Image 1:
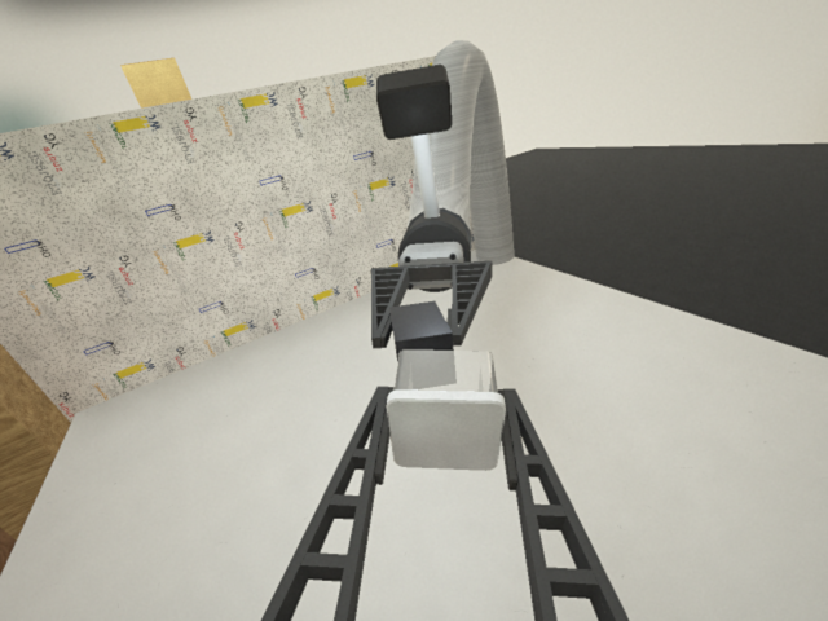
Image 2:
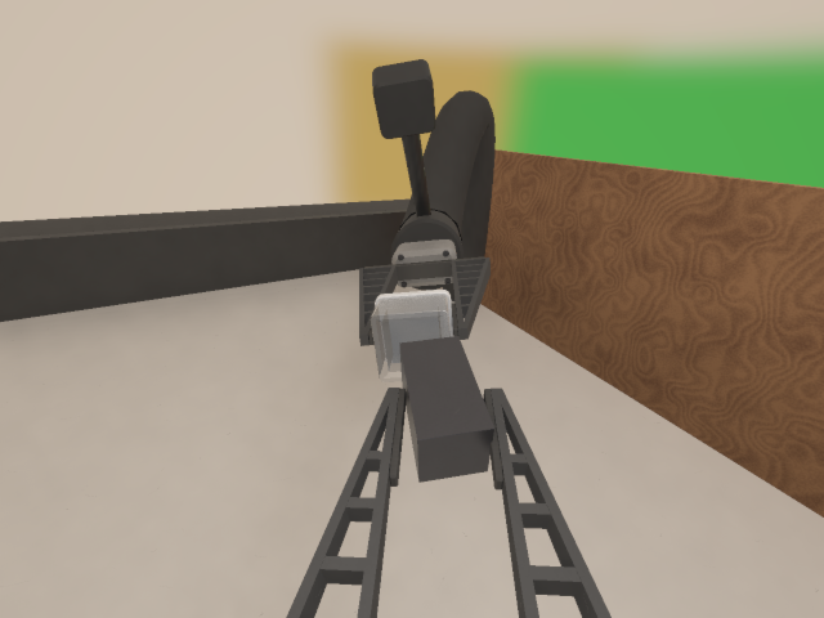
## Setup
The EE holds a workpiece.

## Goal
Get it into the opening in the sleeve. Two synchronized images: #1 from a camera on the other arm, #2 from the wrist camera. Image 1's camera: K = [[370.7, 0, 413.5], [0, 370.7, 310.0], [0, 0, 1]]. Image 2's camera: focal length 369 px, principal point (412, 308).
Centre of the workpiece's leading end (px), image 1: (426, 363)
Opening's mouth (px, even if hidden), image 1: (445, 382)
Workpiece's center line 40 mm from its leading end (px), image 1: (415, 327)
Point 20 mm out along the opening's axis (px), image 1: (445, 347)
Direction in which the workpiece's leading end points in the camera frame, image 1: [0.11, 0.32, -0.94]
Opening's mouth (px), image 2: (412, 348)
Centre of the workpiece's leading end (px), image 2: (429, 360)
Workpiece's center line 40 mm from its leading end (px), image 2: (452, 447)
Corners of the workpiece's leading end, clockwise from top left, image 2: (399, 342), (458, 335), (456, 377), (402, 384)
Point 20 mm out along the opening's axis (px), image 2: (408, 371)
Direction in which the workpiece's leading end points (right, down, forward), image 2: [-0.15, -0.58, 0.80]
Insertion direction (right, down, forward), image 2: [0.07, -0.35, 0.93]
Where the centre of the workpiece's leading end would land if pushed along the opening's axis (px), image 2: (430, 348)
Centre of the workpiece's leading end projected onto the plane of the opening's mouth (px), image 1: (425, 383)
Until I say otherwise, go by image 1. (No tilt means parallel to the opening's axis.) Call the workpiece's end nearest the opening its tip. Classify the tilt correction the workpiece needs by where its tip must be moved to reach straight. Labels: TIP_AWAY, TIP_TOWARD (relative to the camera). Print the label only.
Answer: TIP_AWAY
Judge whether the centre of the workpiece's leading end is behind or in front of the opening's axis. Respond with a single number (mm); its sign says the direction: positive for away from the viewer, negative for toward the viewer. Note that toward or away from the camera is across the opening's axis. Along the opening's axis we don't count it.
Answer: 1
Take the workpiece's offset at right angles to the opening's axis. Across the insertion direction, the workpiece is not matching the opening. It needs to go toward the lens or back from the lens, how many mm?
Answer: Toward the lens, 1 mm.
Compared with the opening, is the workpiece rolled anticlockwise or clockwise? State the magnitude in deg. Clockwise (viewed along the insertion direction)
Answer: Clockwise, 4 degrees
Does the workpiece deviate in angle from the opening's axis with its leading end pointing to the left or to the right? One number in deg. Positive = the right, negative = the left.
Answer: 10
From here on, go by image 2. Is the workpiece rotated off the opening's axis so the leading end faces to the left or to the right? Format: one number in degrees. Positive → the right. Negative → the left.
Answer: -14
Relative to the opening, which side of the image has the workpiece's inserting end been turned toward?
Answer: Left
